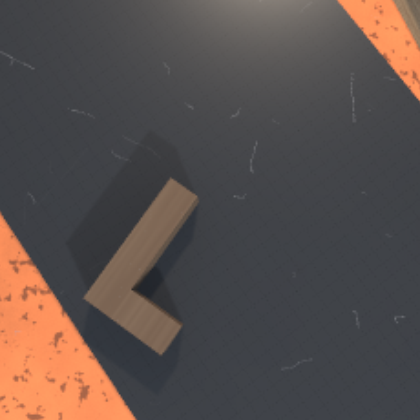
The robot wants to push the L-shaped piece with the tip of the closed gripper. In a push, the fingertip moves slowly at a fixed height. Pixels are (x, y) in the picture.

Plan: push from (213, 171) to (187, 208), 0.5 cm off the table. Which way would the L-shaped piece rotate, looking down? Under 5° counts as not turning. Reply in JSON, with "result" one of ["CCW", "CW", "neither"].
{"result": "neither"}
